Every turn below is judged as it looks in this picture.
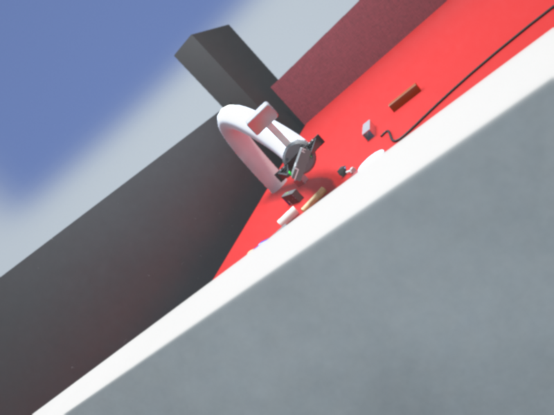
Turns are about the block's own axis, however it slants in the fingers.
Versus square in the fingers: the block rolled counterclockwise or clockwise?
counterclockwise
